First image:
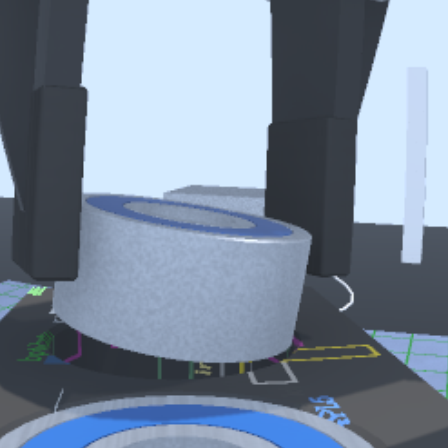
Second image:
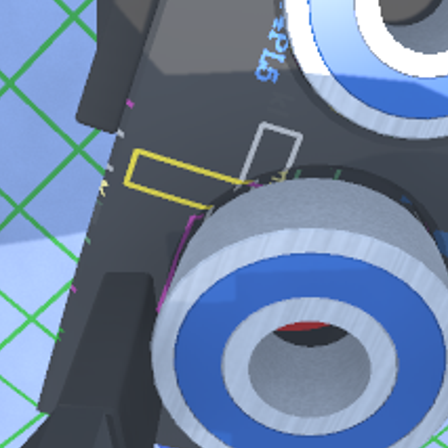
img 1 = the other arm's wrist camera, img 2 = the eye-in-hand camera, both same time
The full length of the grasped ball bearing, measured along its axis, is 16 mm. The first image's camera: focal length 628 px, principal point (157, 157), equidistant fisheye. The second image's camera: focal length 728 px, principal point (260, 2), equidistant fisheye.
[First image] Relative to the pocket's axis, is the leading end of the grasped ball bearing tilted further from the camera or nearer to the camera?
further
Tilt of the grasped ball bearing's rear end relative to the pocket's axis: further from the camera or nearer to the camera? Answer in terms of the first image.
nearer
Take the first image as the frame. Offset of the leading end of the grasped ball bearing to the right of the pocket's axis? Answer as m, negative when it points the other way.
0.0001
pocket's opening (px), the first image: (172, 336)
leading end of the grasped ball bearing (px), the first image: (173, 317)
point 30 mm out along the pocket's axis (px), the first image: (172, 139)
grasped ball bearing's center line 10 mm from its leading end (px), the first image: (183, 254)
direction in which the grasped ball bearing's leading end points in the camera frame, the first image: [-0.15, 0.99, 0.04]
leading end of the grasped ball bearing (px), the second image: (311, 304)
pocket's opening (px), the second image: (310, 292)
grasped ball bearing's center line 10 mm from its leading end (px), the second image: (310, 343)
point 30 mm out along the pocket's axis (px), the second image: (342, 444)
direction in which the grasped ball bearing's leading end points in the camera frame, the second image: [0.07, -0.10, 0.99]
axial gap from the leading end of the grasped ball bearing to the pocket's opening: 0.0030 m
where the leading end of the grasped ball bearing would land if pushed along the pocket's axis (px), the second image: (309, 292)
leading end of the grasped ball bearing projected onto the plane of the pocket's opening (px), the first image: (172, 336)
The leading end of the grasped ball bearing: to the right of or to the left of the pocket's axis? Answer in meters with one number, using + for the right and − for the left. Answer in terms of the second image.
-0.0002
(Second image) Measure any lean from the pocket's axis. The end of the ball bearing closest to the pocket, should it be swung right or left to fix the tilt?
It should be swung left.
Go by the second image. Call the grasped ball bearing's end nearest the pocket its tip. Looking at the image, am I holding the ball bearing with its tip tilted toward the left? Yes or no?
No
